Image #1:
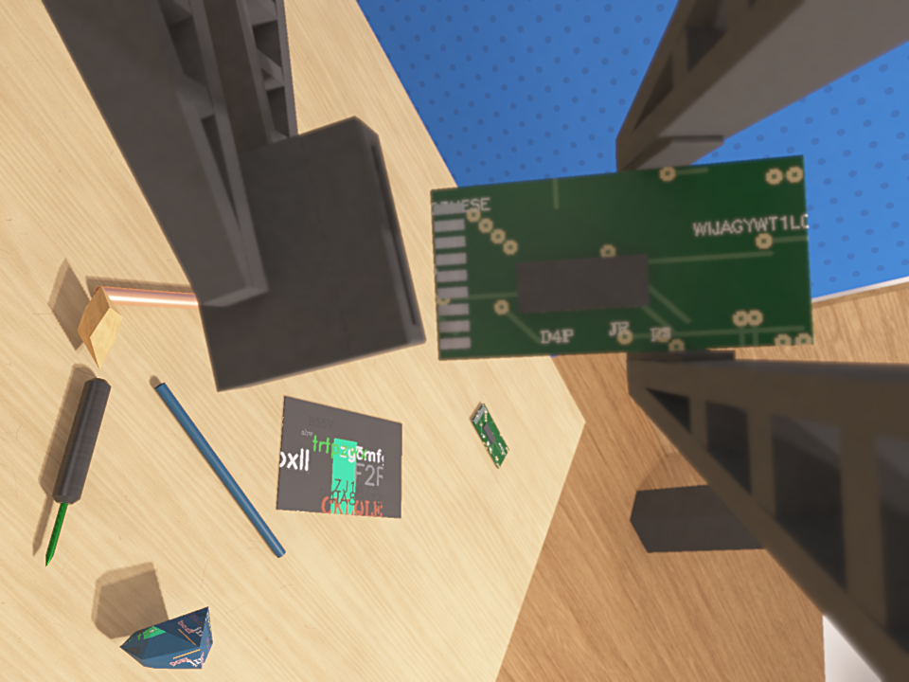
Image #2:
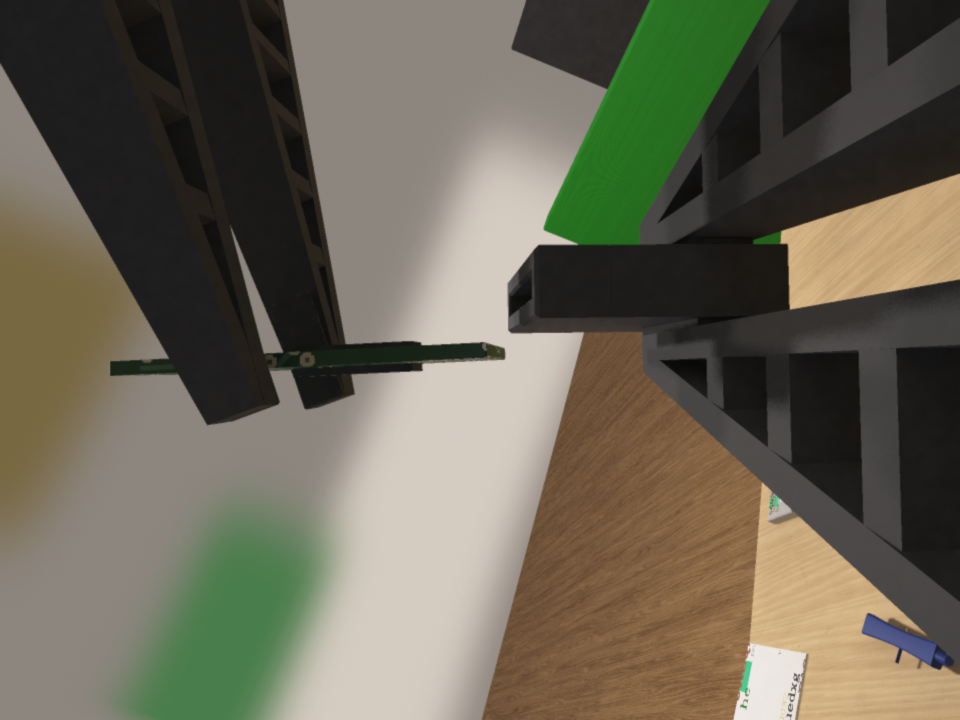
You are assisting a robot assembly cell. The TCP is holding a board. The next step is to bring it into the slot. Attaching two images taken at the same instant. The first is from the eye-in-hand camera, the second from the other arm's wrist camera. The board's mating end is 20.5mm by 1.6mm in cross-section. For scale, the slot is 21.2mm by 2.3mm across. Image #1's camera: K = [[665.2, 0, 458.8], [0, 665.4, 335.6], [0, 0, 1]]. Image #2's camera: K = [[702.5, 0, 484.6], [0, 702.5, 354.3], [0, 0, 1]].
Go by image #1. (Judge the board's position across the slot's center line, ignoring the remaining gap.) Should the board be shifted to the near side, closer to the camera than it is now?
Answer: Yes
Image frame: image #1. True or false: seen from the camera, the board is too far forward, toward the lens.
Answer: False
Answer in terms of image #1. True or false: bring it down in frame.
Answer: False
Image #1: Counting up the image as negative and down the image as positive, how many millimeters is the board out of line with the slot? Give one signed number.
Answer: +6.1 mm
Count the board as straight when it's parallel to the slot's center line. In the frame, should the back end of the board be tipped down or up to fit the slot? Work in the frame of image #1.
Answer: up
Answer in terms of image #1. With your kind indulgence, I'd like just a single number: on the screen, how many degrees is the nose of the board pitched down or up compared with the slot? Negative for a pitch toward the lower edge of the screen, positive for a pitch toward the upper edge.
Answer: +11°
